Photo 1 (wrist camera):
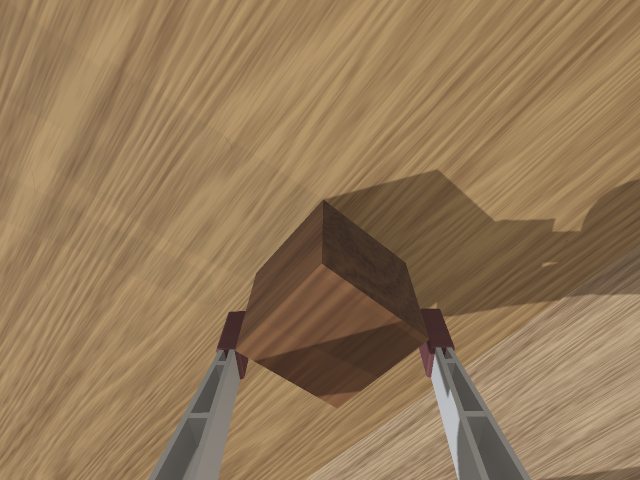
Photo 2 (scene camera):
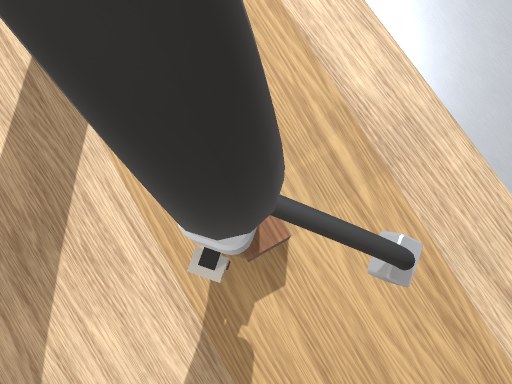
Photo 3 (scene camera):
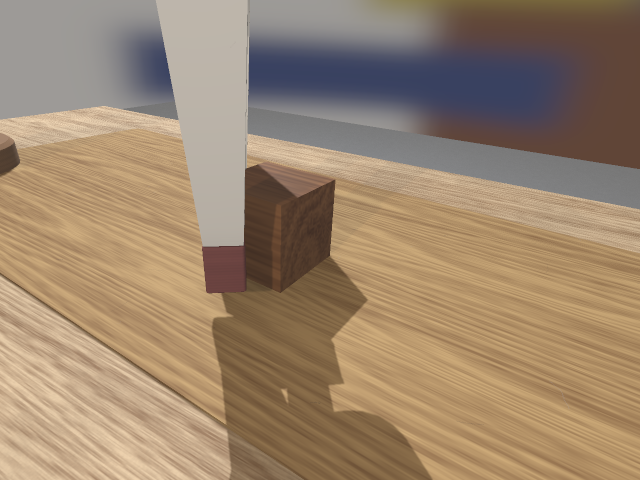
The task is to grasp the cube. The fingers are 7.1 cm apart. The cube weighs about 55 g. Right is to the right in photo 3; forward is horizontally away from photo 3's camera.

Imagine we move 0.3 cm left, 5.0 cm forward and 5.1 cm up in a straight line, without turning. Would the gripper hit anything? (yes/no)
yes
